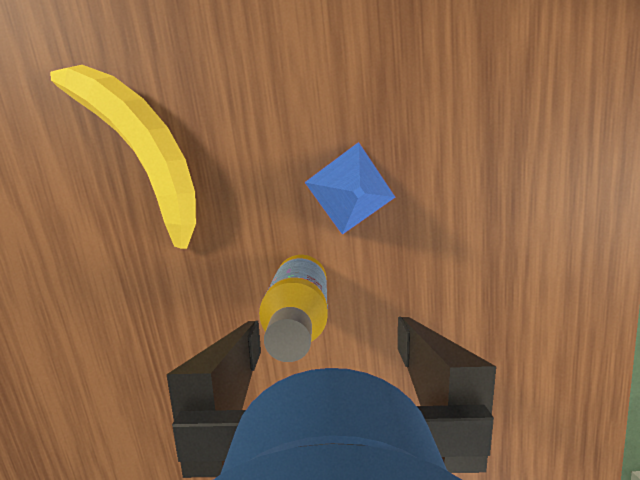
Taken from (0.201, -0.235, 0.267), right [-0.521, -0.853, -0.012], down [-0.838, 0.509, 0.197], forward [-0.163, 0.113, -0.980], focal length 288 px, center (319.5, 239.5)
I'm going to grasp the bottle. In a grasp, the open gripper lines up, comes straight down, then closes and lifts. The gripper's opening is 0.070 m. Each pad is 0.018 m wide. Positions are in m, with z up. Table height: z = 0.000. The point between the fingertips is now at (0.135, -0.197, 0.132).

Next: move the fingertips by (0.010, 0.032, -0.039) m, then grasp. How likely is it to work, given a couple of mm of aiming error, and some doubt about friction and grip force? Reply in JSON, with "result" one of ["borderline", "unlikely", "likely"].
{"result": "borderline"}

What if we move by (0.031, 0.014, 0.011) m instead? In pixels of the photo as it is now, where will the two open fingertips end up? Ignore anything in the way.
(192, 311) and (344, 307)

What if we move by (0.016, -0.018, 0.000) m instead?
(272, 292) and (414, 288)

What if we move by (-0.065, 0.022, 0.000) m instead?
(291, 446) and (417, 443)

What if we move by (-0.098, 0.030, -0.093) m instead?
(315, 383) and (394, 381)
